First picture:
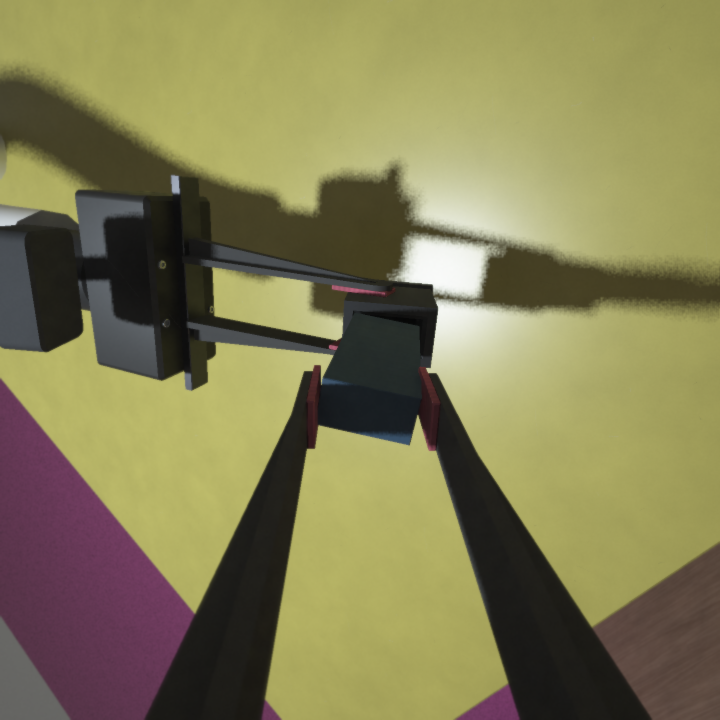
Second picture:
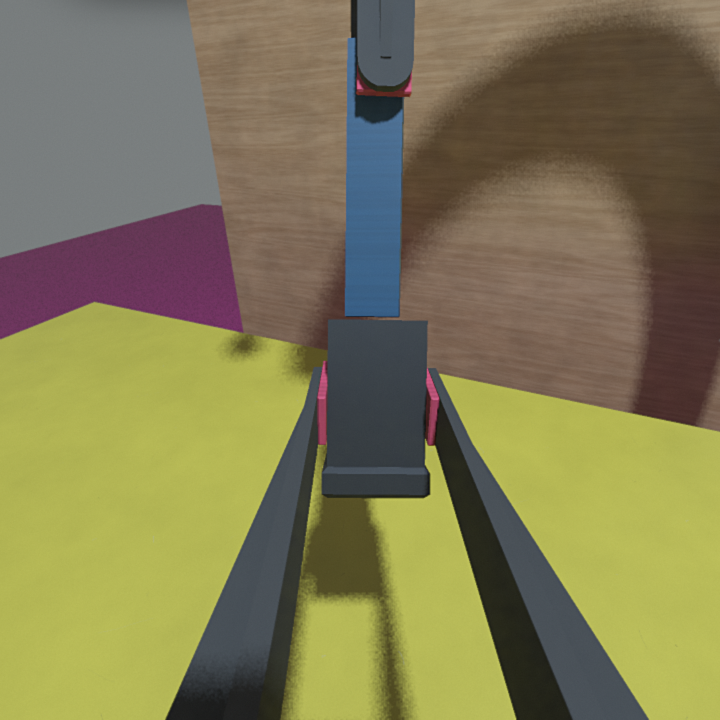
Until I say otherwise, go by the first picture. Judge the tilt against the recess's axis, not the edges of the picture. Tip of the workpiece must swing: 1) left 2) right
1
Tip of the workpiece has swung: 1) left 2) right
2
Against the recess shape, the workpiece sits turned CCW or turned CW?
CW
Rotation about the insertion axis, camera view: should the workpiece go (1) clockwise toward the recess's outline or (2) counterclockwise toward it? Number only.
2
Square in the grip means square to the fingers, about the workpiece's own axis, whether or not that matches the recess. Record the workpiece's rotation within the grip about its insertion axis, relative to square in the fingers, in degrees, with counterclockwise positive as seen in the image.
-9°
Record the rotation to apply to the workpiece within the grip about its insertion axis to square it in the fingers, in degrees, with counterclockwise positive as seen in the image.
+9°
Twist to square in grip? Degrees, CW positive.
-9°
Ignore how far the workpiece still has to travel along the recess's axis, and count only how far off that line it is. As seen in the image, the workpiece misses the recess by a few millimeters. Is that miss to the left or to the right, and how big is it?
To the left, 2.3 mm
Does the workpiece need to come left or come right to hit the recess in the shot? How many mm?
Right, 2.3 mm
